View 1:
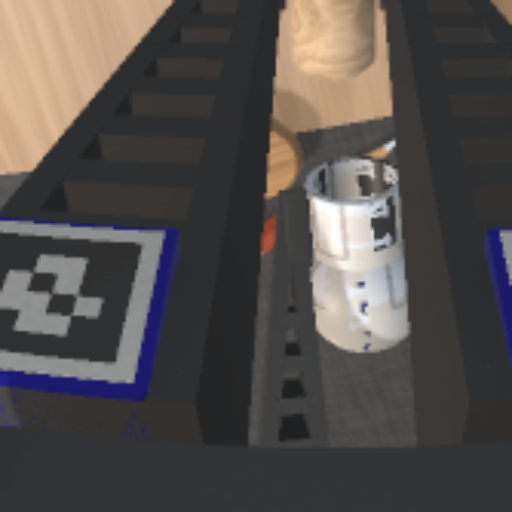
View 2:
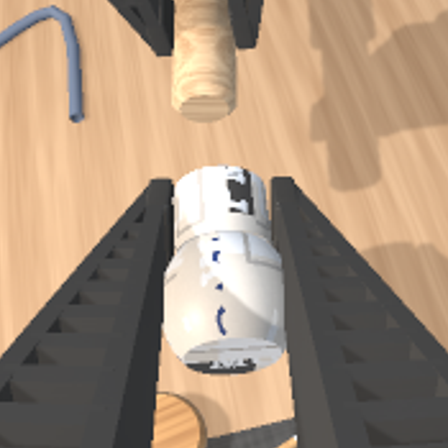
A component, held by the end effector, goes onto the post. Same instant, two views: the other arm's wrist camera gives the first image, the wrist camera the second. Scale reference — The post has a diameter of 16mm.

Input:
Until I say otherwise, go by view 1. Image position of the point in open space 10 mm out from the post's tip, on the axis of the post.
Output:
(334, 109)
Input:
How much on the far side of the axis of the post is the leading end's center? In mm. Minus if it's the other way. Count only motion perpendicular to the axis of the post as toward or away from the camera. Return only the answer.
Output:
-3.5
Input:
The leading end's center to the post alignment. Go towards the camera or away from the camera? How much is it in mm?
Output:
away, 3.5 mm
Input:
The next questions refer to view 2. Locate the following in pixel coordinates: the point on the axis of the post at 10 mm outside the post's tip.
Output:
(204, 144)
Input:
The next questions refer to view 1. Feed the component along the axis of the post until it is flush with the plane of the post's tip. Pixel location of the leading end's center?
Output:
(354, 74)
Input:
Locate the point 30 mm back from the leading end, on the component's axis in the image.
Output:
(365, 294)
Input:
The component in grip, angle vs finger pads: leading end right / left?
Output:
left
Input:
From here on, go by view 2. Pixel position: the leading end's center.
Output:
(219, 192)
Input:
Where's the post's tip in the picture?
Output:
(204, 109)
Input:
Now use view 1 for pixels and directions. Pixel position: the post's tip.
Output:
(334, 65)
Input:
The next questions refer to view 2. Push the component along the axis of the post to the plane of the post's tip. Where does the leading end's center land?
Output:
(218, 99)
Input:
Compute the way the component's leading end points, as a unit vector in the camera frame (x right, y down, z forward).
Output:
[-0.07, -0.82, 0.57]
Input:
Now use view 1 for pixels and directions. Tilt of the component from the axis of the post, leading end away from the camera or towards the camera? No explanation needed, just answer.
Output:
away
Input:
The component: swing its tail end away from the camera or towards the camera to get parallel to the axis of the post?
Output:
away
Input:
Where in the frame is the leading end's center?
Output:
(354, 179)
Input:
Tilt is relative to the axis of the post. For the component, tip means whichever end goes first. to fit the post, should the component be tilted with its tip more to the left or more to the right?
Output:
right
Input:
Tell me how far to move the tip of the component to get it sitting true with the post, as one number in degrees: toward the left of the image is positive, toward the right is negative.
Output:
-4°
